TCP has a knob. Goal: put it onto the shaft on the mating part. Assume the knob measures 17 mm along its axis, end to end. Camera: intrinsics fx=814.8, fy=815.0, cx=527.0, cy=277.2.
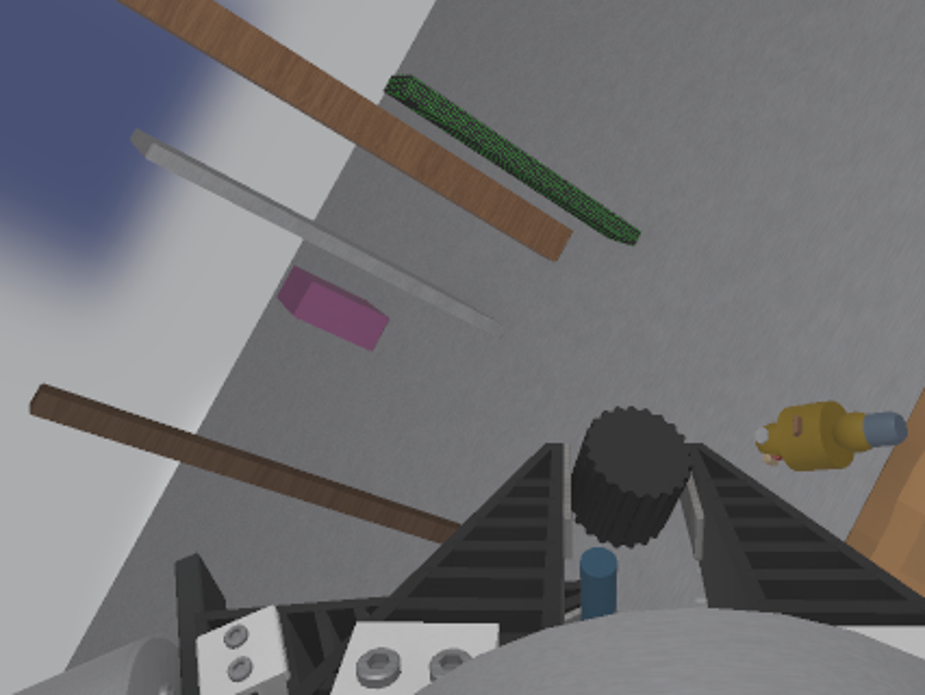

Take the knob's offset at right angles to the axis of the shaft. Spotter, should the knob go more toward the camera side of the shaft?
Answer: Yes
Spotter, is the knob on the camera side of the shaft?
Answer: No
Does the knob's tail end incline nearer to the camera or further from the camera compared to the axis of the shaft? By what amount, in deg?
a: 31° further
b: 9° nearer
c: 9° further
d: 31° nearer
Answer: b
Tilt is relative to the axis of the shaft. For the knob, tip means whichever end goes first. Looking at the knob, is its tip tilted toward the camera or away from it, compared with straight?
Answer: away
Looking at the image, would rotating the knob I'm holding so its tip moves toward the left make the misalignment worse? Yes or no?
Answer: Yes
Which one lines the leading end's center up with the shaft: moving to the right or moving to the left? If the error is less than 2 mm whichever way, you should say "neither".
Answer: left
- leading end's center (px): [616, 501]
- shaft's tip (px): [598, 561]
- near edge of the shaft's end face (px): [598, 577]
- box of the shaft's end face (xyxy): [580, 546, 617, 577]
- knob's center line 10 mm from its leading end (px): [629, 472]
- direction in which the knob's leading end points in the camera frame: [-0.17, 0.74, 0.66]
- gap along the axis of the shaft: 11.6 mm
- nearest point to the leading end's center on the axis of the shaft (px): [599, 521]
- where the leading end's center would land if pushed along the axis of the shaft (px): [615, 541]
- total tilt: 16°
